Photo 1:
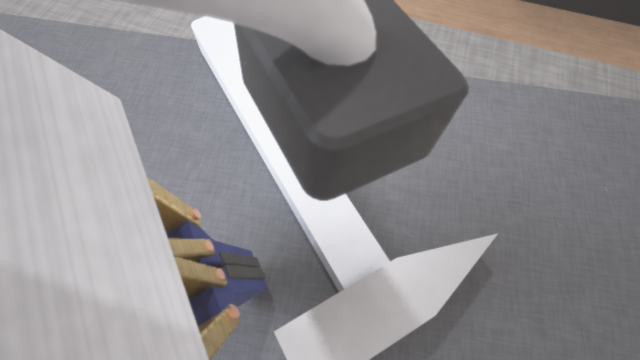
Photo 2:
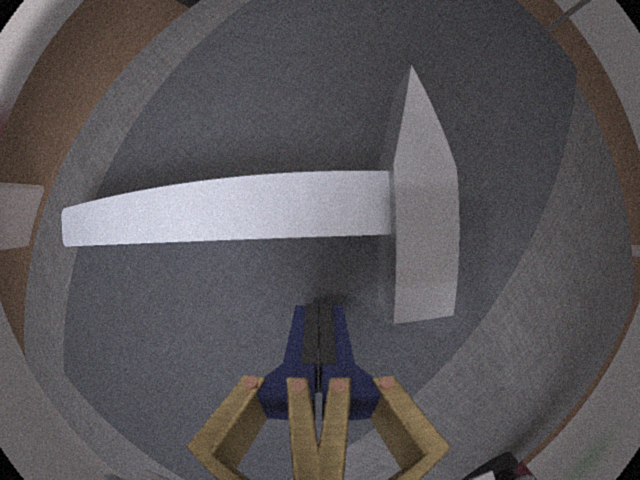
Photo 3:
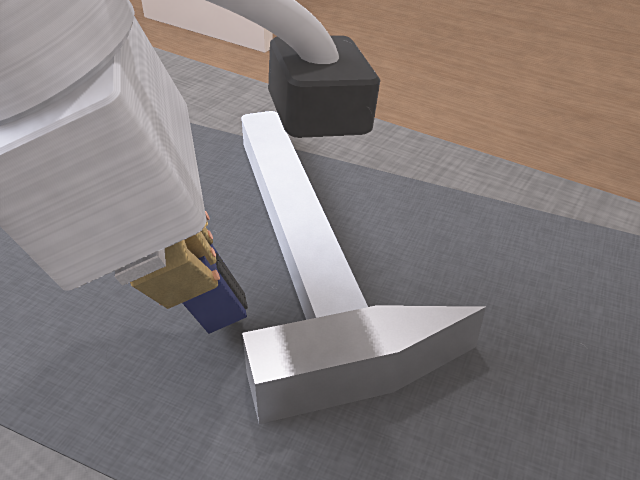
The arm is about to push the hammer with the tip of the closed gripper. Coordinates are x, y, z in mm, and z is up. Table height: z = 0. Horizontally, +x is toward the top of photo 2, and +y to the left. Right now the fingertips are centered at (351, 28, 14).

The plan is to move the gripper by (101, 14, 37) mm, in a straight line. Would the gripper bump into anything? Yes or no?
No

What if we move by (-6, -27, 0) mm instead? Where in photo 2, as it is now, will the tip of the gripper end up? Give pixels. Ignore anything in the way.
(373, 331)

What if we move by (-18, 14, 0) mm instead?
(290, 352)
